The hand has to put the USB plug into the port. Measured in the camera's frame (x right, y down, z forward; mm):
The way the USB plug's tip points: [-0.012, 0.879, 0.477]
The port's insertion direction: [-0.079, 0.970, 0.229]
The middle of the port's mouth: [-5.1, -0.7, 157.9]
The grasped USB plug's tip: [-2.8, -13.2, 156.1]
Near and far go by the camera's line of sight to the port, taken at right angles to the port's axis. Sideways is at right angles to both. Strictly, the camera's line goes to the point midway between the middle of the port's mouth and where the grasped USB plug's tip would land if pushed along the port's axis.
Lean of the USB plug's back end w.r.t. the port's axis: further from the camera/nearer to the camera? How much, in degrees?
Nearer, 15 degrees
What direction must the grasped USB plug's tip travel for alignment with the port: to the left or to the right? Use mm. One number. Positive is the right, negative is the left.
-1
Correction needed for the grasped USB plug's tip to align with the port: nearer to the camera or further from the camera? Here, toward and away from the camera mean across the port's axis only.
Nearer
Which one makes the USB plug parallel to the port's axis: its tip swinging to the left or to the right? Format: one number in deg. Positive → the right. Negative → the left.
-4
